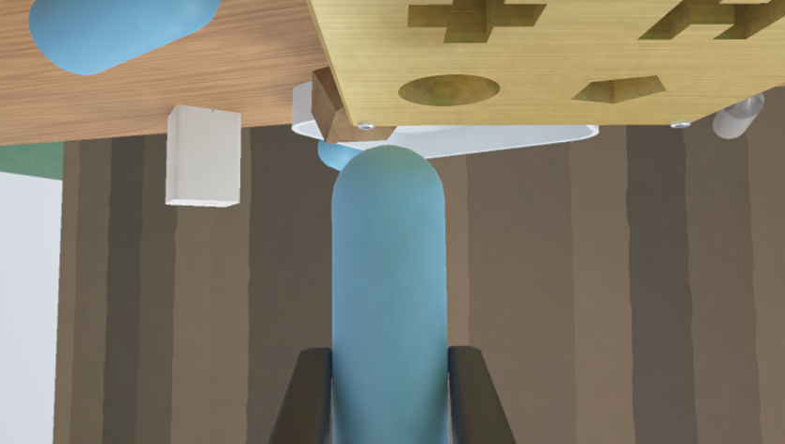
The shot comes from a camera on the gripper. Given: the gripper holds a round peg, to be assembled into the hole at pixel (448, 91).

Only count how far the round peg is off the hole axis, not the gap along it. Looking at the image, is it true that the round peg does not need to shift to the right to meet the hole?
No

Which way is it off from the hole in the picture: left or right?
Left

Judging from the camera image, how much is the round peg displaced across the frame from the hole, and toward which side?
14.3 mm toward the left

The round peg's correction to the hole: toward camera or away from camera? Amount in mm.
Away from camera, 14.5 mm.

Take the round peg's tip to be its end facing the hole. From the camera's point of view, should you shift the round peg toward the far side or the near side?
The far side
